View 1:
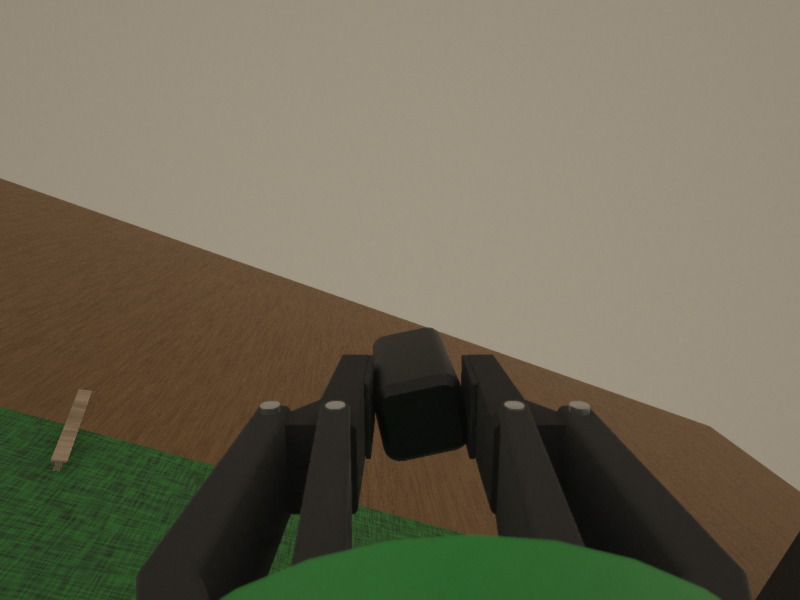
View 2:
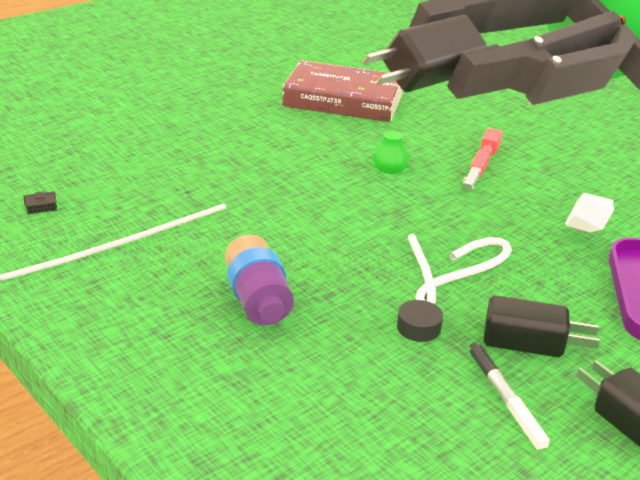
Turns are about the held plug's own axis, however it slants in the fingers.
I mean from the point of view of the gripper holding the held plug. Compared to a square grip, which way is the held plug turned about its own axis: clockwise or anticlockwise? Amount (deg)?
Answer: 11 degrees anticlockwise
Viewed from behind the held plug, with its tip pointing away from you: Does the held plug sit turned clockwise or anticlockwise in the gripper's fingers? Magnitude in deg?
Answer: 11 degrees anticlockwise
